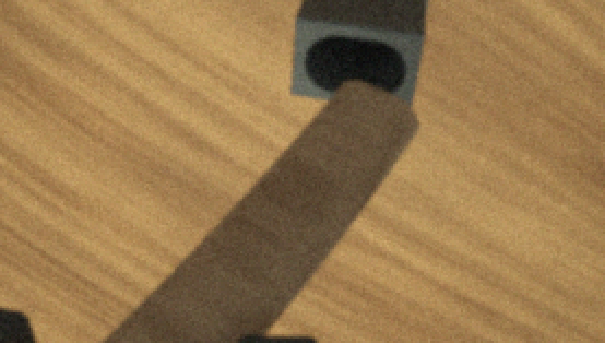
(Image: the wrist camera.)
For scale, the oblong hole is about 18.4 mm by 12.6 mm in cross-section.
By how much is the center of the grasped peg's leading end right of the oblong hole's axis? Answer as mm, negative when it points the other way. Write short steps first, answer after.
Tip at [379, 108], oblong hole at [355, 67]
Gap along the axis ≈ 4.2 mm
Pushed straight in, it lands at [381, 94]
Its miss has a component of 30.6 px right
Scale that way ≈ 5.58 px/mm
Offset = 30.6 / 5.58 = 5.5 mm
=> 5.5

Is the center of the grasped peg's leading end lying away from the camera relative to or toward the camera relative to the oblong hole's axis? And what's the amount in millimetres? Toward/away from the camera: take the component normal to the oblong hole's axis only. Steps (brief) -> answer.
Tip at [379, 108], oblong hole at [355, 67]
Gap along the axis ≈ 4.2 mm
Pushed straight in, it lands at [381, 94]
Its miss has a component of 22.2 px away from the camera
Scale that way ≈ 4.59 px/mm
Offset = 22.2 / 4.59 = 4.8 mm
=> 4.8 mm away

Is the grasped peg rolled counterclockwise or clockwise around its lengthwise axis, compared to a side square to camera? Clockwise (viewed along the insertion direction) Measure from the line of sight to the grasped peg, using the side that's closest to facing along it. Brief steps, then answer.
Across its tip, its midline runs from [343, 92] to [417, 124]
Square to the camera, that would run from [346, 83] to [413, 133]
So it's rolled about 21° counterclockwise
=> counterclockwise

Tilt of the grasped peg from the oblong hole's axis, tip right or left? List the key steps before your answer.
Tip at [379, 108]
30 mm back along its center line: [279, 232]
If it were straight, that would be at [359, 235]
The difference has a component of 79.6 px left
At about 6.97 px/mm, that's 79.6 / 6.97 = 11.4 mm
Its back end leans asin(11.4 / 30) = 22° that way, so its tip points right
=> right

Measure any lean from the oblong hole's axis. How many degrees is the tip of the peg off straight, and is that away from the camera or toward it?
12°, toward the camera

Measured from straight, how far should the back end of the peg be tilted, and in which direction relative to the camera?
12°, toward the camera

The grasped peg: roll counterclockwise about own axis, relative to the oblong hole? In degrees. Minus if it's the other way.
1
